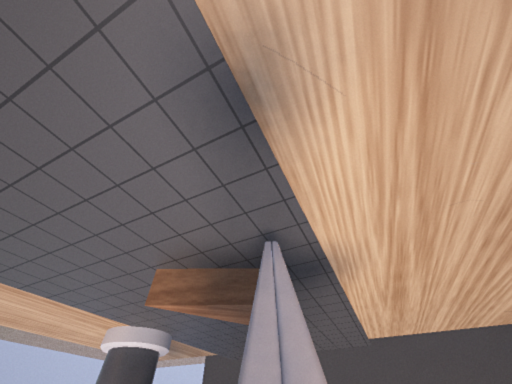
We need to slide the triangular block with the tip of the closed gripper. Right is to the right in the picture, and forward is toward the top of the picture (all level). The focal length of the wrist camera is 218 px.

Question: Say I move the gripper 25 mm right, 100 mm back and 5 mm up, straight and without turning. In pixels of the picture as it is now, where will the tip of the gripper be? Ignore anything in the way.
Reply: (293, 308)

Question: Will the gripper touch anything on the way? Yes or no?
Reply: No
